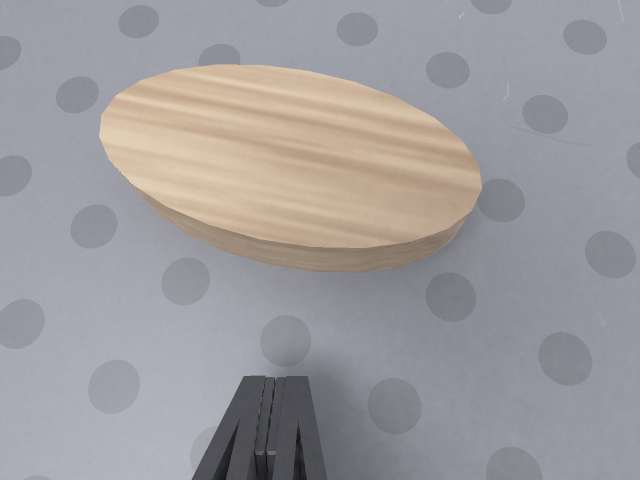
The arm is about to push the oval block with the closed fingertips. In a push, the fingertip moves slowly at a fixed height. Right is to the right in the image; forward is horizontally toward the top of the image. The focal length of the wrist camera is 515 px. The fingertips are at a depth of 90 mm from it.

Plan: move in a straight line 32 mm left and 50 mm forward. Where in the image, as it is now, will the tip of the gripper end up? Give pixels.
(130, 151)

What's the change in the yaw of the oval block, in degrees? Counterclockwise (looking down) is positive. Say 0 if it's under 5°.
-19
